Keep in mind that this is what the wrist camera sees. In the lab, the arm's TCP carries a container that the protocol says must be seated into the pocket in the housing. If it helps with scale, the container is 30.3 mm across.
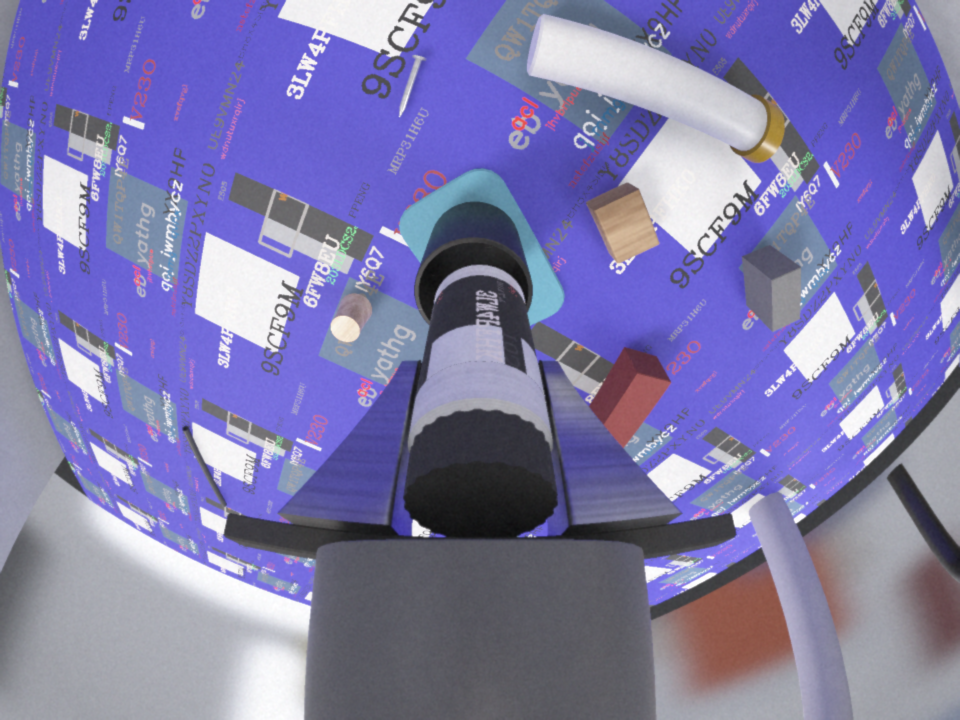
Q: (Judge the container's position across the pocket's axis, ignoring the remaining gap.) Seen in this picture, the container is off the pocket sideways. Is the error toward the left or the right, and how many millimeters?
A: Toward the right, 2 mm
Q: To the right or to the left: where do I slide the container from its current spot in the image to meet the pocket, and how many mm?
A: To the left, 2 mm
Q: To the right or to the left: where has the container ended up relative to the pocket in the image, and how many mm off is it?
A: To the right, 2 mm
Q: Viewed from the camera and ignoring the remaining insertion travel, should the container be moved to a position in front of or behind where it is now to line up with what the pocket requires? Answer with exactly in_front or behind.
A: in_front
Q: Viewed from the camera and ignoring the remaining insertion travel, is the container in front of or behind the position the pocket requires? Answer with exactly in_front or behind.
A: behind
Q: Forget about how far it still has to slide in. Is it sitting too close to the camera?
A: No
